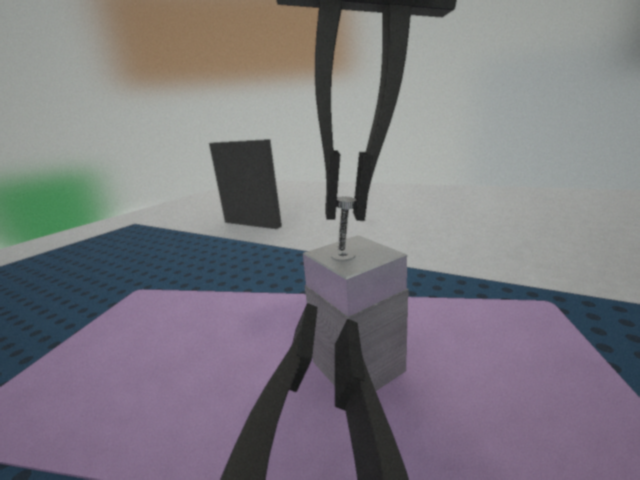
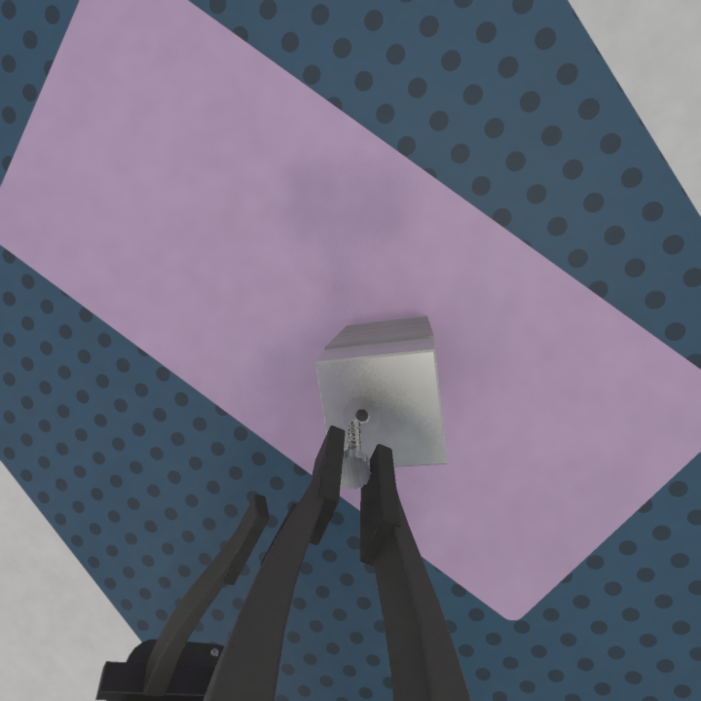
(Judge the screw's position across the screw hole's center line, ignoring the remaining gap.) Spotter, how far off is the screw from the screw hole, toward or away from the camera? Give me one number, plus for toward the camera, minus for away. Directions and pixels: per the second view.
-3.1 mm
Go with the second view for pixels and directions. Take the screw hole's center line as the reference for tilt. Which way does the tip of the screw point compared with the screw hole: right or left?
Left
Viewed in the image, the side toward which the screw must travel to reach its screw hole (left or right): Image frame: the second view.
Right
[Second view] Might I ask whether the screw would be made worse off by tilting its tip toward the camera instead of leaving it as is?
Yes
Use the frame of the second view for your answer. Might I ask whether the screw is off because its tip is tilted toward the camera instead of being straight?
Yes
